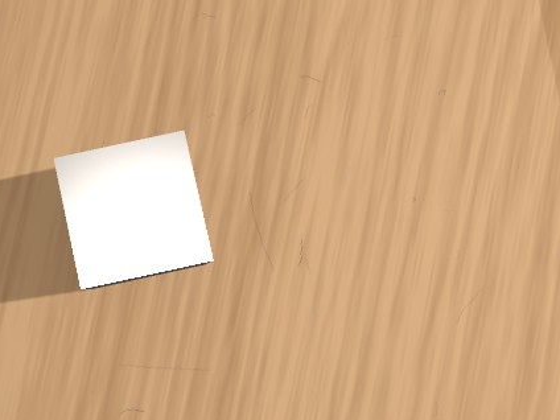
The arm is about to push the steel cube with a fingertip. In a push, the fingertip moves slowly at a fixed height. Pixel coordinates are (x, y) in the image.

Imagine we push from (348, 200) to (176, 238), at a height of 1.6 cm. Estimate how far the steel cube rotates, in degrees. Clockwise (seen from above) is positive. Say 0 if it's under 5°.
25
